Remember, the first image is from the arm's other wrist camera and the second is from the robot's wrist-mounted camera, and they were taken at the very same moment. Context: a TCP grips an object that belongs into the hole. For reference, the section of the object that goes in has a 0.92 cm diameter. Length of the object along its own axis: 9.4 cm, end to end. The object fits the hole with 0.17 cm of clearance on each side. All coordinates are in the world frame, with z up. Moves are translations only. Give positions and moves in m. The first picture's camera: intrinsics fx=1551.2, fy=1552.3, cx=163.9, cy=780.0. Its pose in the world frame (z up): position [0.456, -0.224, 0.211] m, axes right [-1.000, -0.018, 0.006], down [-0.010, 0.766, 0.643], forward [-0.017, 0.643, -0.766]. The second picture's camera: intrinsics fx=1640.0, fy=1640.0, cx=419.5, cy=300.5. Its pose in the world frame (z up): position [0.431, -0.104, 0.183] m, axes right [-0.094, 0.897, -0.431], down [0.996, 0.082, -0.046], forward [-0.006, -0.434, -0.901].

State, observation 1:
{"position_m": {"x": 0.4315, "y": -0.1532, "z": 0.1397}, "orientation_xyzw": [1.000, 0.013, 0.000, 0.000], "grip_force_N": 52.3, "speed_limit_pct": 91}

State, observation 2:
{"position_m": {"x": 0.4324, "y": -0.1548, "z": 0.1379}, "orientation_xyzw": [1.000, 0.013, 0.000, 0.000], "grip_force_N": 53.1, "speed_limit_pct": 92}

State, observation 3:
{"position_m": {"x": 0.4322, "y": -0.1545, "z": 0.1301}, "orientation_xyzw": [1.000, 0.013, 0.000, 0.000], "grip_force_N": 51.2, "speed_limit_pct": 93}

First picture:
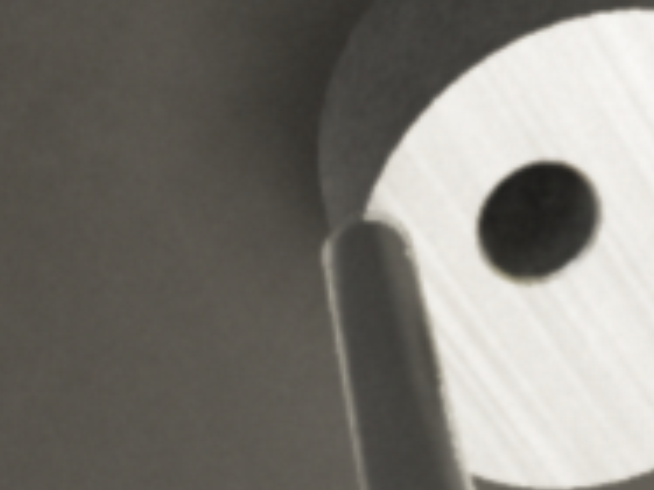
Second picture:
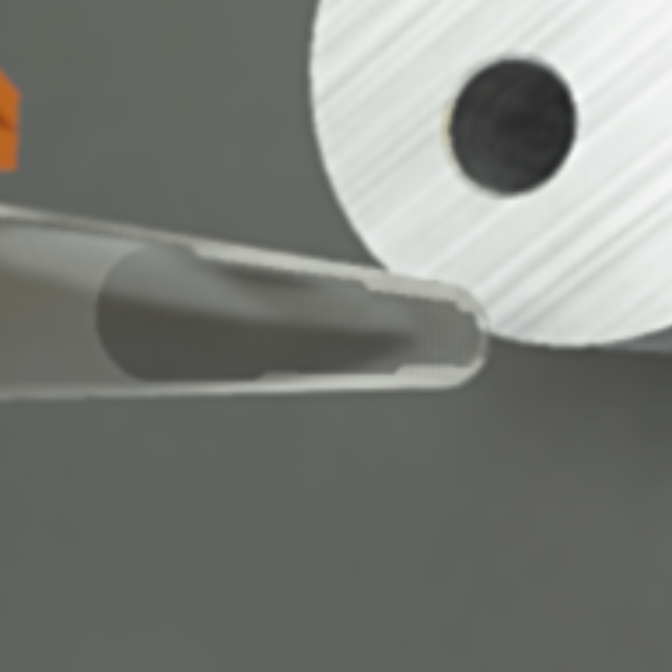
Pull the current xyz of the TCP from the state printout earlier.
{"x": 0.4322, "y": -0.1545, "z": 0.1301}

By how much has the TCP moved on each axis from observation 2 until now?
{"x": -0.0002, "y": 0.0003, "z": -0.0078}

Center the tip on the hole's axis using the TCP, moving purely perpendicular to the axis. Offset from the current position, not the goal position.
{"x": -0.0195, "y": 0.0005, "z": 0.0000}
